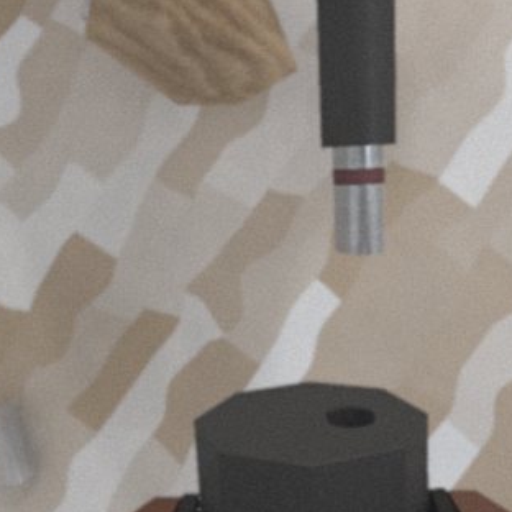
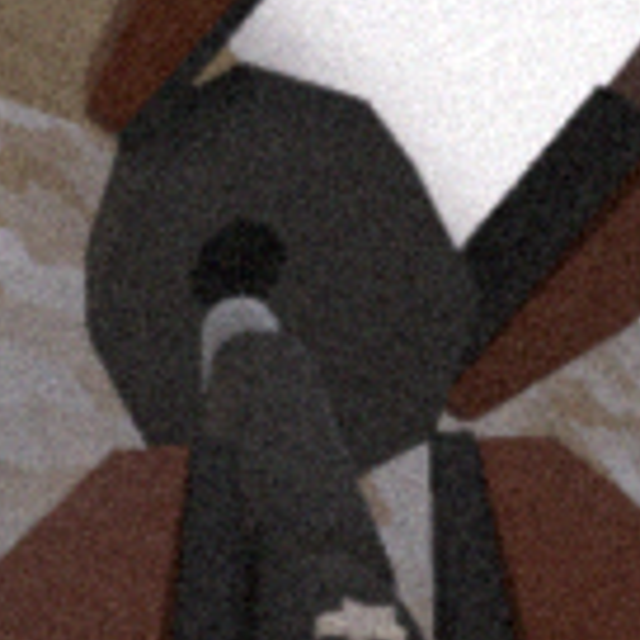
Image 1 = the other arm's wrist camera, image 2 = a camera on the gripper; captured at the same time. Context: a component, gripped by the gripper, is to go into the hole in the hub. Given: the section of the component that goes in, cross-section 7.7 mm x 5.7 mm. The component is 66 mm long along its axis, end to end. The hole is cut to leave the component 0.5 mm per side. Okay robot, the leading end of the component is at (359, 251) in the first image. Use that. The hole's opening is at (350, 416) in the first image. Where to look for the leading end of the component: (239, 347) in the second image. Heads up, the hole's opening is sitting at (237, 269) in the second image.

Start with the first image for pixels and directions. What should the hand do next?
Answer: Roll the component 37° clockwise, as seen from its rear end. Shift the component 1.9 mm left and 0.5 mm toward the camera. Then slide it straight in.
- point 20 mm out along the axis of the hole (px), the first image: (346, 280)
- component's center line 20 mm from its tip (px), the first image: (357, 103)
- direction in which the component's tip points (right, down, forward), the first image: [0.05, 0.98, 0.20]
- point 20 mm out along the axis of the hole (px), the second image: (258, 342)
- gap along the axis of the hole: 24.0 mm
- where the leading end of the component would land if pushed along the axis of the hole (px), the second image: (217, 258)
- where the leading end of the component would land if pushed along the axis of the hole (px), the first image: (363, 414)
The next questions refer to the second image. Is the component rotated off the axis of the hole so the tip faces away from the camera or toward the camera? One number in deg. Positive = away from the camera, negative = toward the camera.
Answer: 1
